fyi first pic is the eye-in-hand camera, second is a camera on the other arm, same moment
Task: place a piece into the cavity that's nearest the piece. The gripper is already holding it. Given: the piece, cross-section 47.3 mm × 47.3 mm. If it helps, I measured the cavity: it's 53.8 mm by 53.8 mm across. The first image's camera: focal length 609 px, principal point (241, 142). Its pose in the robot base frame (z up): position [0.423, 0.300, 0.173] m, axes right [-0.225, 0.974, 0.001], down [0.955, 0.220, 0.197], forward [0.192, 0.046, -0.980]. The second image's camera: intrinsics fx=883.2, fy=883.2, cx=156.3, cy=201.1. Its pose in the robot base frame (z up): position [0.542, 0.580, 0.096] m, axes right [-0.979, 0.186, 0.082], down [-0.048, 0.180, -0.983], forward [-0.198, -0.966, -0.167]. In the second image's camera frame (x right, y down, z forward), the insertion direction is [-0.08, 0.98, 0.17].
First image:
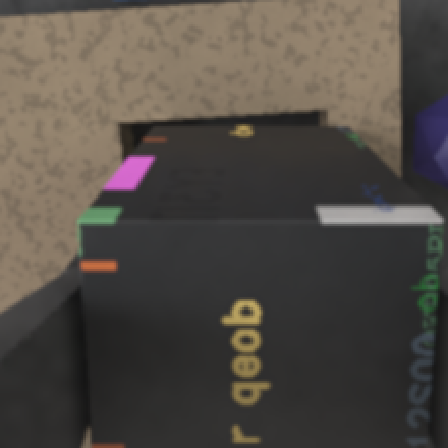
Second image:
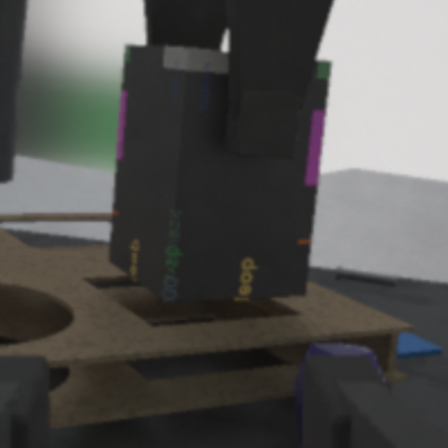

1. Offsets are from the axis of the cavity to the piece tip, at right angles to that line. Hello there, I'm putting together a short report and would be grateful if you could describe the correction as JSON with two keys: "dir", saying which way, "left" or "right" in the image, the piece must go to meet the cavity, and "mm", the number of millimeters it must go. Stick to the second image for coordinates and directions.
{"dir": "left", "mm": 4.2}

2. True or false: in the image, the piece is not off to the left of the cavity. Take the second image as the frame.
True

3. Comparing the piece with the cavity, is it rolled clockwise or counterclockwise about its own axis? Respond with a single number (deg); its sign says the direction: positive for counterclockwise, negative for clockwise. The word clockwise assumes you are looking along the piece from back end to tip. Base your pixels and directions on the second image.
-4

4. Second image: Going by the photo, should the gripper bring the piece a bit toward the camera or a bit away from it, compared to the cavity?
A bit away from the camera, 3.9 mm.

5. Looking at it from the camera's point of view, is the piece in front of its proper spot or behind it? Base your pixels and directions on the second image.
front

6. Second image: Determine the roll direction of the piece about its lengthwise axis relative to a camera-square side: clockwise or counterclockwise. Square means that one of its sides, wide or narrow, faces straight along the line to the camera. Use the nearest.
counterclockwise
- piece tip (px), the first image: (250, 217)
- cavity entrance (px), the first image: (229, 216)
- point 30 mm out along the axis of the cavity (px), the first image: (227, 260)
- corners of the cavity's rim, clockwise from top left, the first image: (118, 122), (327, 109), (335, 304), (138, 316)
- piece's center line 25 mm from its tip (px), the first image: (252, 255)
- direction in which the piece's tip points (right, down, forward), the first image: [0.00, -0.20, 0.98]
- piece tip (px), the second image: (202, 278)
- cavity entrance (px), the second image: (188, 295)
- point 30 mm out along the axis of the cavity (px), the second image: (196, 205)
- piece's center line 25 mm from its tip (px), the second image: (210, 202)
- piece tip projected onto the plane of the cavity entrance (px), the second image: (200, 300)
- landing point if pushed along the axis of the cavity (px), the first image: (250, 209)
